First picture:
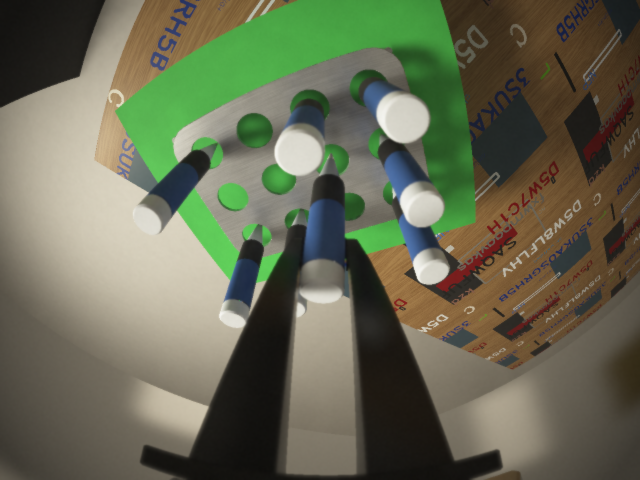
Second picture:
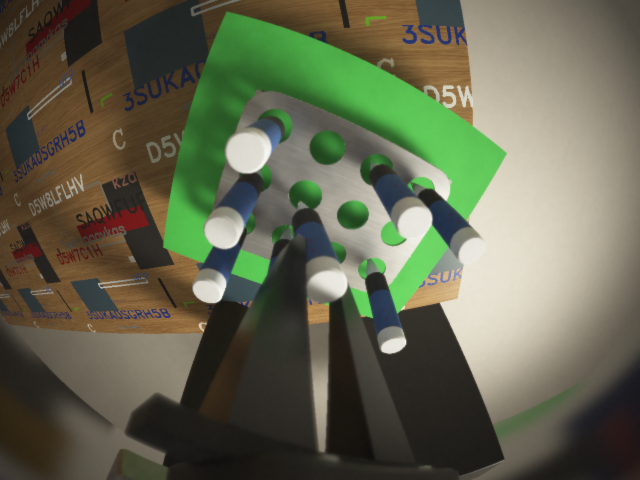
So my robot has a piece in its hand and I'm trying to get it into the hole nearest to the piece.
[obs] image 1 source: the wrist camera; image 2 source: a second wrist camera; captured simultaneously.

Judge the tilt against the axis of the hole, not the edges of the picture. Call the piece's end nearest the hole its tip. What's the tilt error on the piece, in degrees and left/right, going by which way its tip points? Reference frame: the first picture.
4° right

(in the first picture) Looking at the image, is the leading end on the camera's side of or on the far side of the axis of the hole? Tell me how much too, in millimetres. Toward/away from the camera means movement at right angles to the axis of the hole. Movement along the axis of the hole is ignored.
5.6 mm to the camera's side

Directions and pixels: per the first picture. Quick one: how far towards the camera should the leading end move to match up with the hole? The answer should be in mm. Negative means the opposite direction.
-5.6

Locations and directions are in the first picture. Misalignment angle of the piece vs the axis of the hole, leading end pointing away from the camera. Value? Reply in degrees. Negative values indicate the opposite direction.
-8

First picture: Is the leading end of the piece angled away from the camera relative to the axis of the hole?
No
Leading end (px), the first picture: [331, 154]
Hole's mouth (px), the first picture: [331, 161]
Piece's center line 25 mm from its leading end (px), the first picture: [329, 174]
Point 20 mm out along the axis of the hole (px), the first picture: [332, 173]
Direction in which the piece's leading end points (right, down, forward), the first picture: [0.06, -0.73, 0.68]
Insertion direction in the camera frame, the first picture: [0.01, -0.62, 0.78]
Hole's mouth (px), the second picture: [305, 196]
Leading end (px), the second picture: [300, 202]
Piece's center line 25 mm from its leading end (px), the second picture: [304, 214]
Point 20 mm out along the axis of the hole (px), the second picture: [304, 207]
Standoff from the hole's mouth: 1.3 mm
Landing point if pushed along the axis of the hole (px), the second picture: [300, 201]
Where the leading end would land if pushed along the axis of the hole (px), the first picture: [330, 153]

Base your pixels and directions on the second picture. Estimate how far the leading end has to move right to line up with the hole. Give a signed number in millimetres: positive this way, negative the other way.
3.2

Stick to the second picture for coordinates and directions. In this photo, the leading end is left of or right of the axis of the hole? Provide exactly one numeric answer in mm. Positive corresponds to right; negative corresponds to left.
-3.2
